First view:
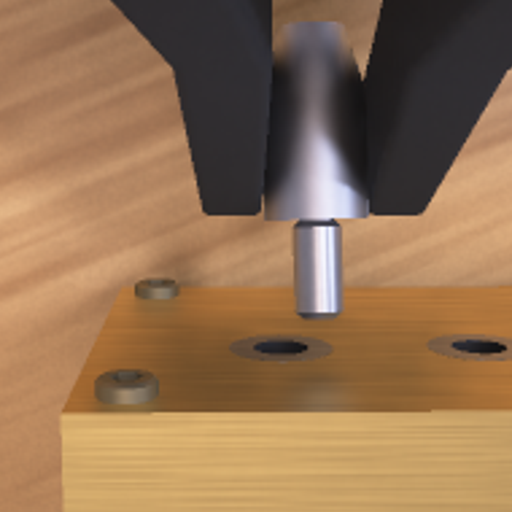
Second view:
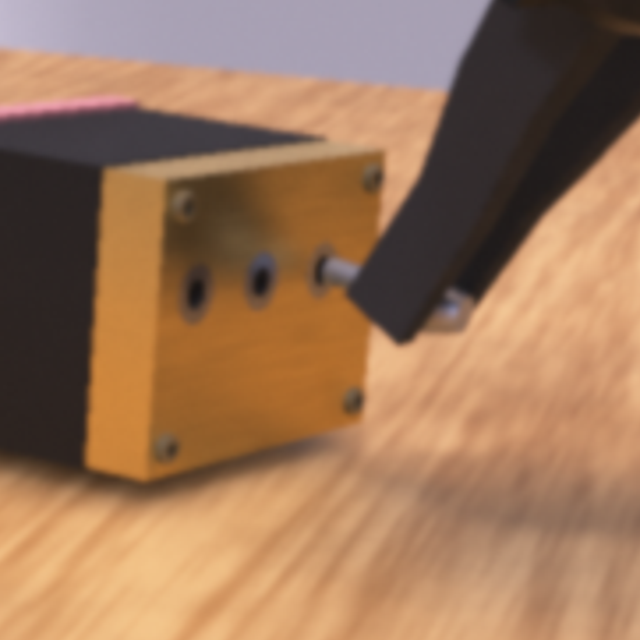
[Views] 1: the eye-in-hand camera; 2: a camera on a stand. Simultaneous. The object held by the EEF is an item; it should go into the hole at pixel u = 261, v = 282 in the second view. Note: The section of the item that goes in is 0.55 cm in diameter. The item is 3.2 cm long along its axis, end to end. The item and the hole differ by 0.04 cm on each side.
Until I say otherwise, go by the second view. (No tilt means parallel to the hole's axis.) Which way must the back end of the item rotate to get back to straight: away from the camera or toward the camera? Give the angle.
Toward the camera, 3°

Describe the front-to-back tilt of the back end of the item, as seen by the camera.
Leaning away from the camera

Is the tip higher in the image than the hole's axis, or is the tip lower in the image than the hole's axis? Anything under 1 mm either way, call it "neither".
Higher

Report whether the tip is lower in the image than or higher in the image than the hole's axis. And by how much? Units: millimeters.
Higher, 4.9 mm

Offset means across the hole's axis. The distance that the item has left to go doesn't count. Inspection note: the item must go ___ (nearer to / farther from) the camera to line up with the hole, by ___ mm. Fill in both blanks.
Nearer to, 17.6 mm

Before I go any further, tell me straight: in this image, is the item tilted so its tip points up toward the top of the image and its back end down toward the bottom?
Yes

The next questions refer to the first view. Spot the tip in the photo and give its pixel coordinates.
(319, 317)

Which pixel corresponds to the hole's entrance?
(479, 347)

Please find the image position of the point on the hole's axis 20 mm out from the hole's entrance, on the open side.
(485, 171)

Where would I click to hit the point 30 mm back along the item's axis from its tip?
(311, 47)

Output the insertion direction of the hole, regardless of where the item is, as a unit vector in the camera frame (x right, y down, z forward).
[0.00, 0.99, 0.15]

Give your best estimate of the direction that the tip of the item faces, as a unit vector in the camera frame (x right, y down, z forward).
[0.03, 1.00, 0.02]

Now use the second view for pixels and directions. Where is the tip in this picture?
(327, 269)

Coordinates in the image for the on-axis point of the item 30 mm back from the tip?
(454, 312)

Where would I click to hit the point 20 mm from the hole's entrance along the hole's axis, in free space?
(346, 298)

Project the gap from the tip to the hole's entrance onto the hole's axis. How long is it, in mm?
3.7 mm

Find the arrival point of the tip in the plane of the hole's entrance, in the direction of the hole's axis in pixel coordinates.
(311, 266)

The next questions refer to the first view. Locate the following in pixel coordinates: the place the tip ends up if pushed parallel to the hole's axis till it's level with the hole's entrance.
(319, 350)
